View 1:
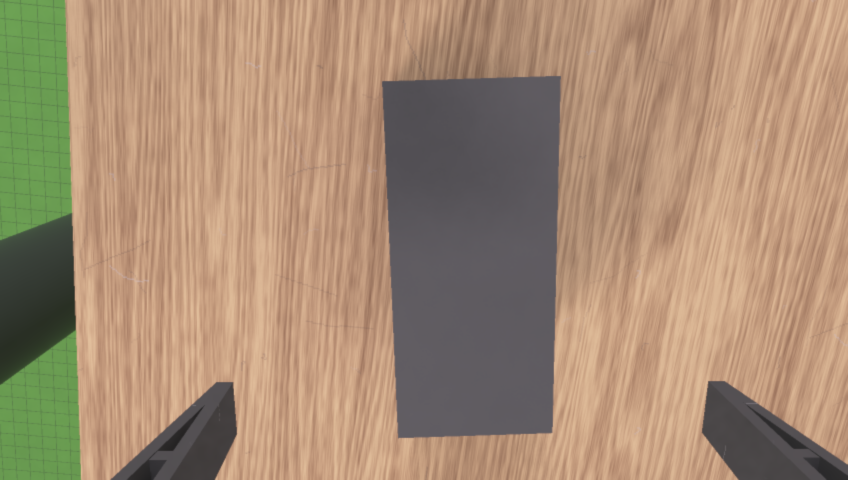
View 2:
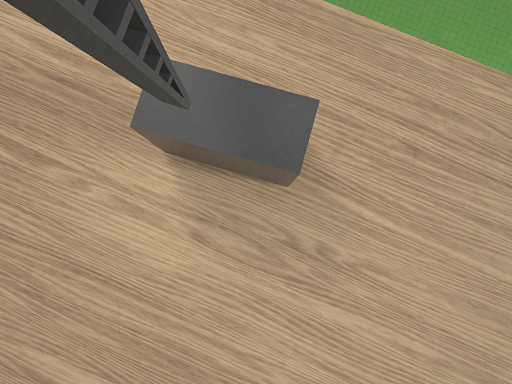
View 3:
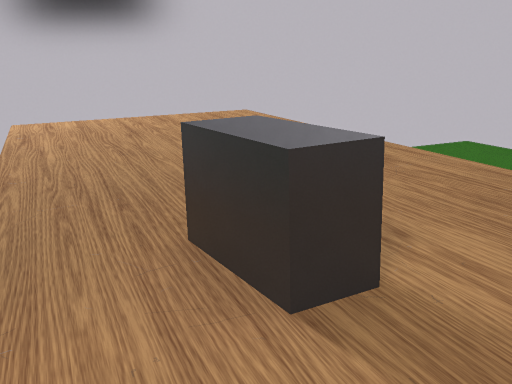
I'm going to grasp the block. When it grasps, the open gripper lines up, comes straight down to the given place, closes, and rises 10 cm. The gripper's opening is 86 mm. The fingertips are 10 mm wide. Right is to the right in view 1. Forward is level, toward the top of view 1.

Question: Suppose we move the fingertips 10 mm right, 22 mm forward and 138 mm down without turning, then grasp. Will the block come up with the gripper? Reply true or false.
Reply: true

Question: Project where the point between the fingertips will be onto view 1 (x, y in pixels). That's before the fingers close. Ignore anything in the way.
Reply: (469, 178)

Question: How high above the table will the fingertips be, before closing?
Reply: 46 mm
